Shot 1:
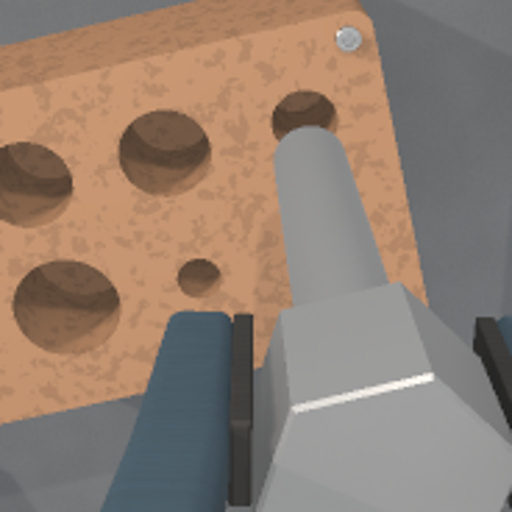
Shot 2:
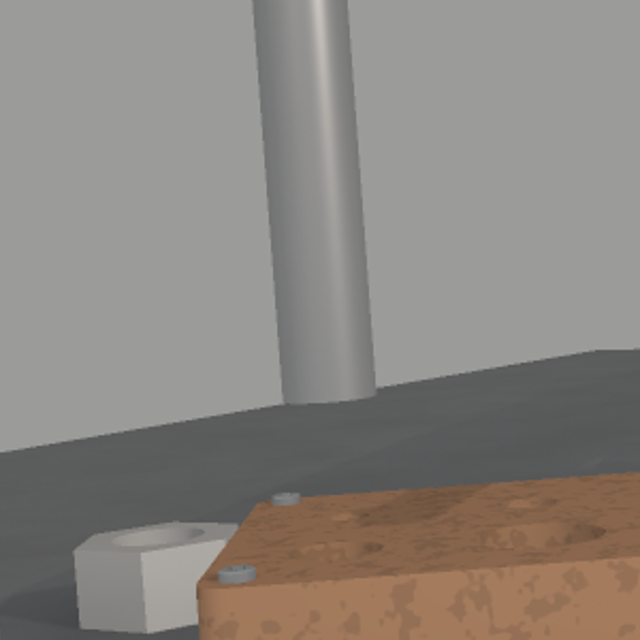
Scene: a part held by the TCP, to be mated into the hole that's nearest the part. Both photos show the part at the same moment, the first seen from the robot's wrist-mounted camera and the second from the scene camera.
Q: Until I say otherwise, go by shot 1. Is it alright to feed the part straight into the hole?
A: No. Shift the part 1 mm to the right. Then slide it straight in.
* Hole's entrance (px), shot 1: (304, 122)
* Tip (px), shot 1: (309, 160)
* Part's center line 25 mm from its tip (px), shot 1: (322, 214)
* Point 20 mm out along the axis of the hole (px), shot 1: (313, 155)
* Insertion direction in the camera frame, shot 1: [-0.04, -0.32, 0.95]
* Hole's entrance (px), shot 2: (335, 550)
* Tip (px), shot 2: (329, 398)
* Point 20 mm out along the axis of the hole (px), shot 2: (325, 416)
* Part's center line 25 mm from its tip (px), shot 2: (317, 228)
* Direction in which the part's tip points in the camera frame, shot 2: [0.07, 1.00, 0.04]
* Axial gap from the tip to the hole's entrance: 23 mm
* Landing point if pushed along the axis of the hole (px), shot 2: (341, 550)
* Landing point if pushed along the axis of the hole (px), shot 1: (300, 122)
